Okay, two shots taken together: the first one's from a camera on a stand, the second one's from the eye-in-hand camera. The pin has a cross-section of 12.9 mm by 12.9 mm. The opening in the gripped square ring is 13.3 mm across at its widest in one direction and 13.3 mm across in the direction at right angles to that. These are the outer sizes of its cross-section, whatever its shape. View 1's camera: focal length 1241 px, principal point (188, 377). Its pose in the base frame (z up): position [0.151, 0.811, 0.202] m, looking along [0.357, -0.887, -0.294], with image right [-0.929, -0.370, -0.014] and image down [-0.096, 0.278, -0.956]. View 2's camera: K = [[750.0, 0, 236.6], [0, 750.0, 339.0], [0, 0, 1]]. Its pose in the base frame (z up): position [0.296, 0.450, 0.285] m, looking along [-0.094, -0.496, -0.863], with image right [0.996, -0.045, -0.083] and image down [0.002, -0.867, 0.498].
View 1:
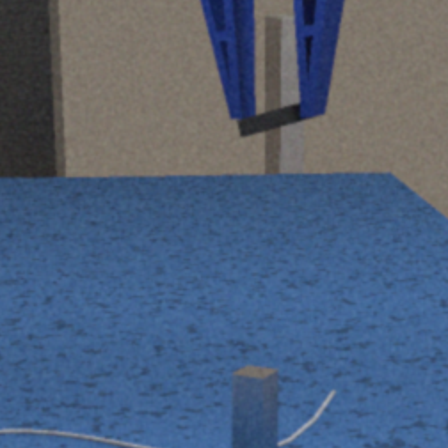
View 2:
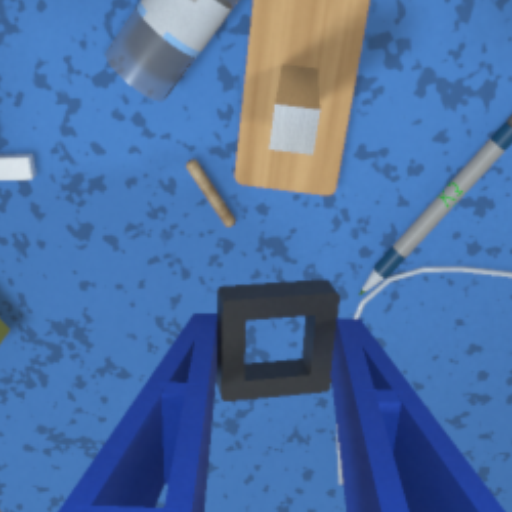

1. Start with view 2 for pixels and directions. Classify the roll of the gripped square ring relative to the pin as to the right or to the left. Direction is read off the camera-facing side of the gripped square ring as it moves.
Left

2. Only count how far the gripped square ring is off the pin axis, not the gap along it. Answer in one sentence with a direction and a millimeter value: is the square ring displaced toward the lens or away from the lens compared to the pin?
It is displaced 18 mm away from the lens.

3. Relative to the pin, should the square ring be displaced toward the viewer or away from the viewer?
Toward the viewer

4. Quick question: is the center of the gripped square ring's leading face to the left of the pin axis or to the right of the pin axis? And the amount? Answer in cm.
Left, 0.2 cm

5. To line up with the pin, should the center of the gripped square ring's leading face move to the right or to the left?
Right

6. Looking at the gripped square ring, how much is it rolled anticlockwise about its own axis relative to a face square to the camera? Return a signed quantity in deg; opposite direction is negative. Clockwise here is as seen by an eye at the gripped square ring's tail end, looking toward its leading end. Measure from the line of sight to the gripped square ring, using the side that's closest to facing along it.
-25

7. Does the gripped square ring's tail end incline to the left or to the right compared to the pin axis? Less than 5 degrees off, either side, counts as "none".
Right
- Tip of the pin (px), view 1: (255, 371)
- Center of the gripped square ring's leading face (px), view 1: (279, 127)
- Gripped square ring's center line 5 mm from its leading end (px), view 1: (275, 113)
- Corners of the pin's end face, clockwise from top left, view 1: (231, 373), (247, 365), (278, 369), (262, 378)
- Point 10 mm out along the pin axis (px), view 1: (255, 345)
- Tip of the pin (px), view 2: (294, 130)
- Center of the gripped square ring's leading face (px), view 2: (271, 332)
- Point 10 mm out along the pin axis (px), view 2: (293, 139)
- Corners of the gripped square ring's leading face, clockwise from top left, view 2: (216, 285), (330, 278), (321, 375), (215, 384)
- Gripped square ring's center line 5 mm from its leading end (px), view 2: (277, 345)
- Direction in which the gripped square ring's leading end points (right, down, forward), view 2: [-0.20, -0.50, 0.85]
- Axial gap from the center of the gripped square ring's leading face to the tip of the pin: 8.8 cm
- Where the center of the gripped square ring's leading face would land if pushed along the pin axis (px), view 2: (284, 188)
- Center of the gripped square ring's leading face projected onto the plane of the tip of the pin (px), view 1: (277, 360)
